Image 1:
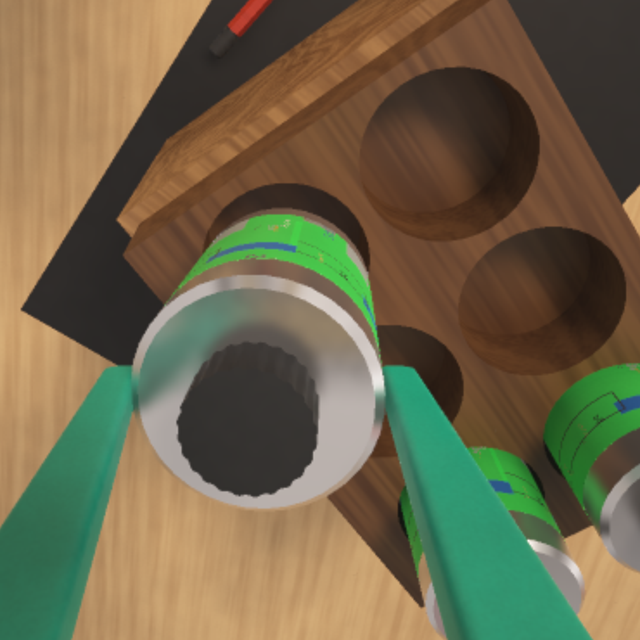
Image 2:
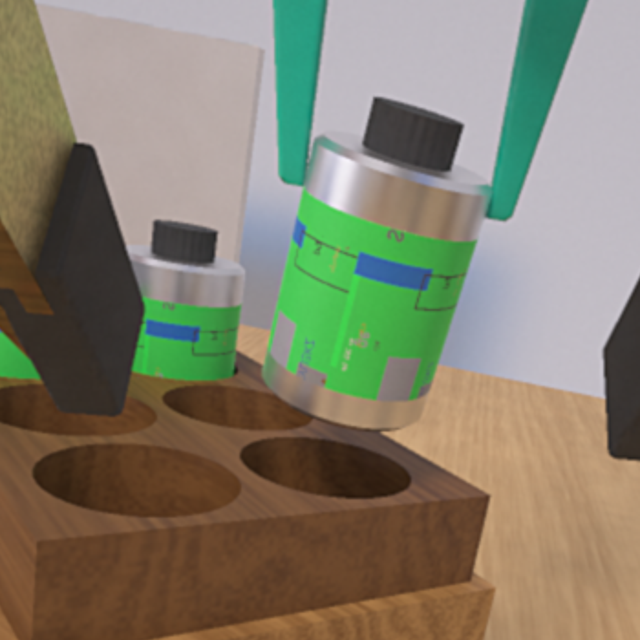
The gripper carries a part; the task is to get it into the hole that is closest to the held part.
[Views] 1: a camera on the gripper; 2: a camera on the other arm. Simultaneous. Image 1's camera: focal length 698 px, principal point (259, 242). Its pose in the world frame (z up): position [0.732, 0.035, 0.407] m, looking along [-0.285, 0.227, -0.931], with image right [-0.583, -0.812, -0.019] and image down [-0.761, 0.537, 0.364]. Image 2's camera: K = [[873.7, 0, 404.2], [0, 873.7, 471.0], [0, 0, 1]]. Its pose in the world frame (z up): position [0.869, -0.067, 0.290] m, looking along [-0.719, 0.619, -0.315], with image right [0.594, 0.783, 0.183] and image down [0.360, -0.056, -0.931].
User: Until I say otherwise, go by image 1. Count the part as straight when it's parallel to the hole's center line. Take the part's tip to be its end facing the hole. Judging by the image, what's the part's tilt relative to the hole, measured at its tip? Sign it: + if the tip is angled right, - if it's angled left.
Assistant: 5°
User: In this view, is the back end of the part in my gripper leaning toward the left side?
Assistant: Yes
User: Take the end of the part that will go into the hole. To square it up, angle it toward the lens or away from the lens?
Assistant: Toward the lens
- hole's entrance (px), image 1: (285, 263)
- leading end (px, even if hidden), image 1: (283, 291)
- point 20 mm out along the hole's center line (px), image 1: (286, 290)
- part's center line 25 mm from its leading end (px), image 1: (275, 320)
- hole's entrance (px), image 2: (326, 465)
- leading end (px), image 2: (342, 395)
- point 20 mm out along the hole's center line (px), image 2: (336, 404)
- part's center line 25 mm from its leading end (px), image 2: (363, 318)
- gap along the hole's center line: 23.2 mm
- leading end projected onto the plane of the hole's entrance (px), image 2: (330, 467)
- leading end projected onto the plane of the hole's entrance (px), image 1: (282, 260)
